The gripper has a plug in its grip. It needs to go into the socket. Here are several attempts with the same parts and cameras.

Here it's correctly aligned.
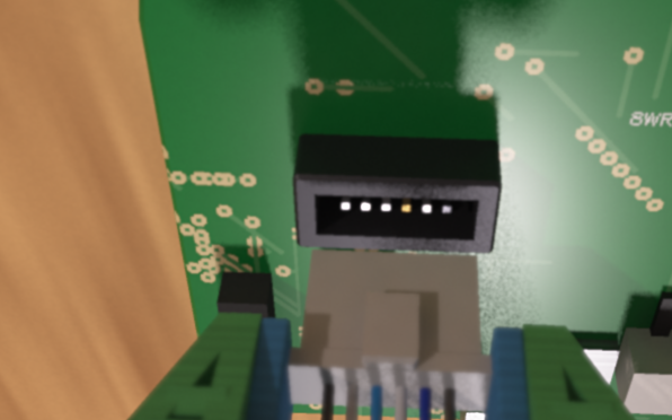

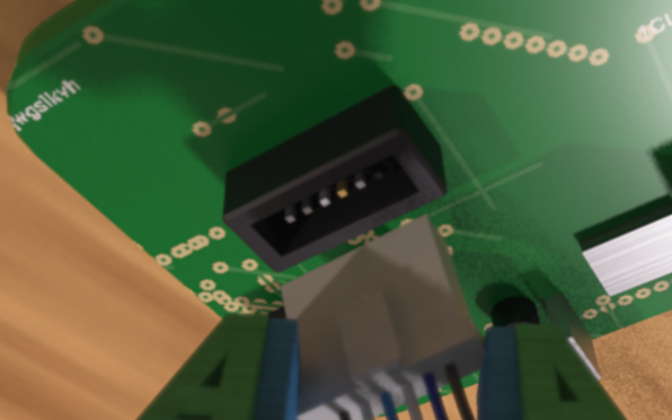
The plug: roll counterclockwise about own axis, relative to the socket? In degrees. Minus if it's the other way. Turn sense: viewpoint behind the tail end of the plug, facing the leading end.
-4
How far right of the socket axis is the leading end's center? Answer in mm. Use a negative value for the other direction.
2.4
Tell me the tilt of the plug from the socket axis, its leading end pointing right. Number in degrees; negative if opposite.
-9
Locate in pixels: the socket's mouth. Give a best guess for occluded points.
(334, 208)
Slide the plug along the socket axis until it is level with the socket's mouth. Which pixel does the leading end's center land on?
(359, 219)
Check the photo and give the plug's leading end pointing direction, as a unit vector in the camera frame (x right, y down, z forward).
[-0.20, -0.79, 0.59]
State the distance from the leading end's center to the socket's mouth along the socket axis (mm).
5.6 mm

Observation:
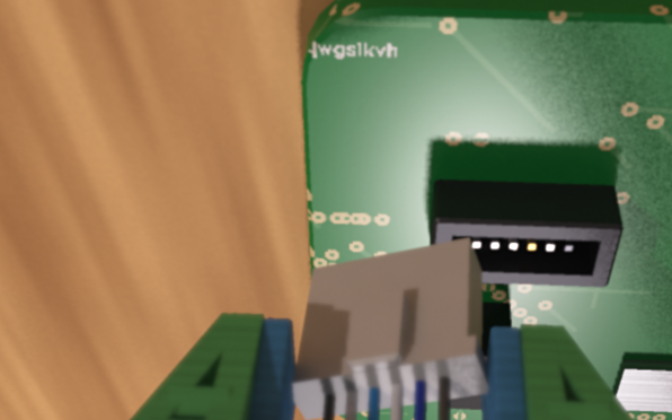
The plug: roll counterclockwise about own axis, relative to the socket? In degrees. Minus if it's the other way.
20
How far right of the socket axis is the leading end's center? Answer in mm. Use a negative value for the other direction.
-12.6
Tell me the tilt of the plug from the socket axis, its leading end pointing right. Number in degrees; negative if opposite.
2
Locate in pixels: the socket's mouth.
(523, 256)
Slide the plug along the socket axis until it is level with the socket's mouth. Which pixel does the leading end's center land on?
(400, 184)
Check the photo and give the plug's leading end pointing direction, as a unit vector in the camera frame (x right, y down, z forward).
[0.08, -0.74, 0.67]
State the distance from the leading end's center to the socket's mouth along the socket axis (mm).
12.0 mm

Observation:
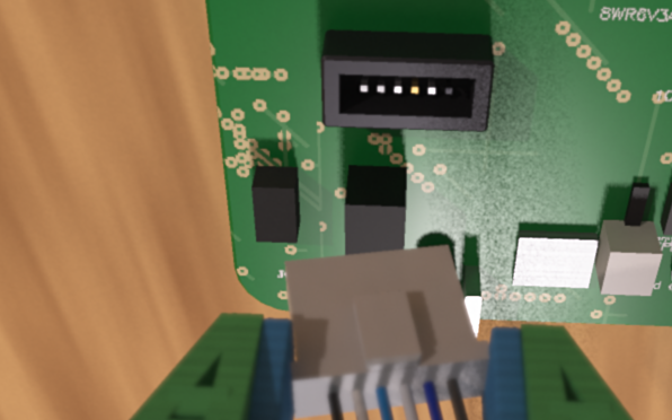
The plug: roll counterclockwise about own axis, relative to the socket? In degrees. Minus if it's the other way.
0
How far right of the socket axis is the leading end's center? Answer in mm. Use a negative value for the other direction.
-3.2
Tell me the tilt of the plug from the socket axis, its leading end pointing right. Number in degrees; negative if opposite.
-12
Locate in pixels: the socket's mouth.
(406, 96)
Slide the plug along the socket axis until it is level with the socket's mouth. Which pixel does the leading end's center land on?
(378, 91)
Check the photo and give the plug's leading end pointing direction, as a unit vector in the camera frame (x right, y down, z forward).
[-0.16, -0.73, 0.66]
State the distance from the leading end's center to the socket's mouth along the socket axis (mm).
31.9 mm

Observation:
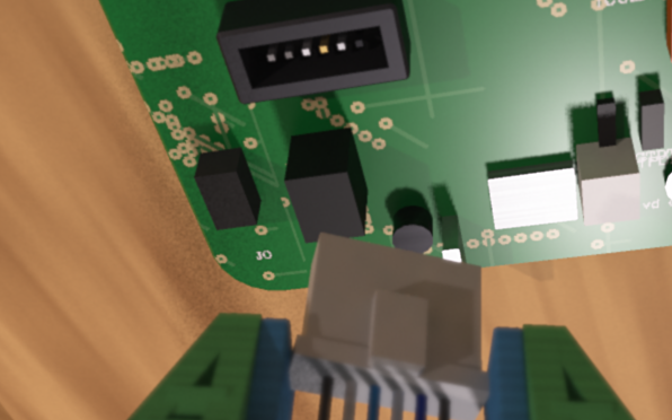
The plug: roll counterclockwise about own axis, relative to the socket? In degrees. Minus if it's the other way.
-25
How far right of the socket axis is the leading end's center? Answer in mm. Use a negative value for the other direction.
10.0
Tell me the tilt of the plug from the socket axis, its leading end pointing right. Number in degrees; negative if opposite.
1
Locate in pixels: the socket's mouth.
(313, 58)
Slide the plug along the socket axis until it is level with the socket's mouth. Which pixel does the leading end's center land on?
(402, 88)
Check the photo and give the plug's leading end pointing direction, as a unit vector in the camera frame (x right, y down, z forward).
[0.07, -0.78, 0.63]
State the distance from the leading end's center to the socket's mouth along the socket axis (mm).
27.9 mm

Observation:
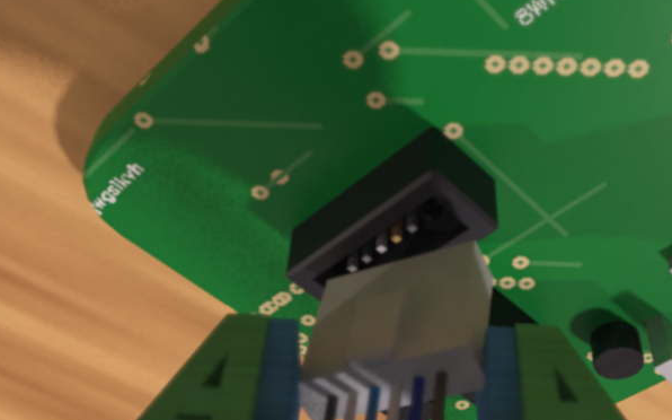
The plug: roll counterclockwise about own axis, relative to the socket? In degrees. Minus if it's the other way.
-18
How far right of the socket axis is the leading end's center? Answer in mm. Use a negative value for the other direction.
2.0
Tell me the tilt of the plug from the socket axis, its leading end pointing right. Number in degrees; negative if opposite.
7
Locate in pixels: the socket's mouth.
(388, 254)
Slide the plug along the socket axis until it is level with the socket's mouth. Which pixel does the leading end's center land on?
(409, 256)
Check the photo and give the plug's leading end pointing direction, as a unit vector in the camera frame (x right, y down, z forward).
[0.16, -0.67, 0.72]
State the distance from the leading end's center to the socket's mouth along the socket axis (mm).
2.8 mm

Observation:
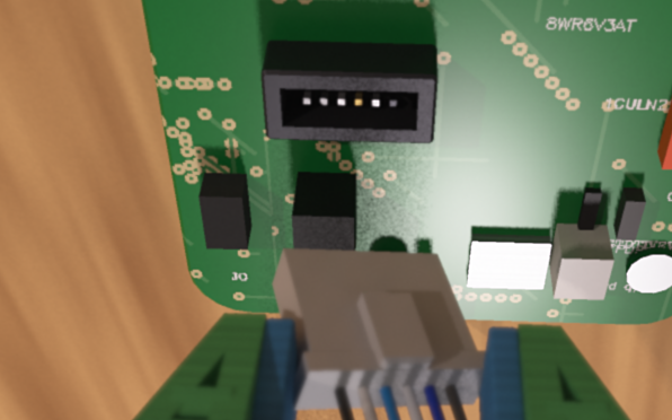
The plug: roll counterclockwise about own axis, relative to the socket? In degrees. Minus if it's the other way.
-16
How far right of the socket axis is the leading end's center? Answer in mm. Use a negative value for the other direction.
1.8
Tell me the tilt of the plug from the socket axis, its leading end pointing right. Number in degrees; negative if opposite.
-17
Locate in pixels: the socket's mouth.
(349, 109)
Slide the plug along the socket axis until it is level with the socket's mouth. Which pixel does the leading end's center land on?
(367, 88)
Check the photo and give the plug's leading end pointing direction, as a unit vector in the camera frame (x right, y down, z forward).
[-0.25, -0.75, 0.62]
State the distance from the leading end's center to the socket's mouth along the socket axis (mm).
29.1 mm

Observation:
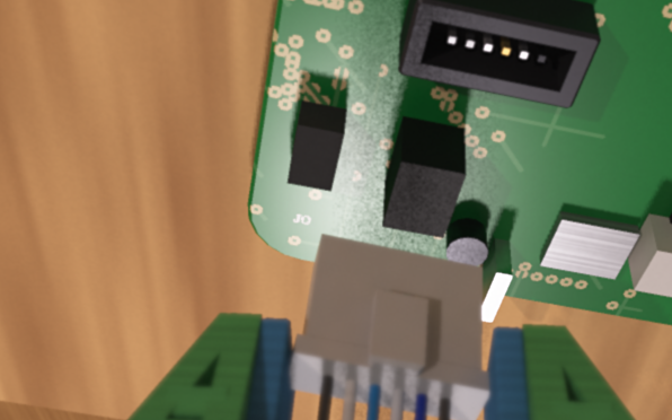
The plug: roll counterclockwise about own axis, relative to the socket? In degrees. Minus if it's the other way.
-1
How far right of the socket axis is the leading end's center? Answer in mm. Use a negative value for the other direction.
-10.3
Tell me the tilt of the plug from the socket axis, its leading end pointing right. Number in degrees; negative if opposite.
2
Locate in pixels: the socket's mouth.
(497, 57)
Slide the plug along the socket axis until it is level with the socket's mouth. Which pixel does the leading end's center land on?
(403, 96)
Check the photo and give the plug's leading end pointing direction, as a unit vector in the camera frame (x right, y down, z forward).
[0.08, -0.77, 0.64]
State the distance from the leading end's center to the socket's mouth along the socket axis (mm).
26.5 mm
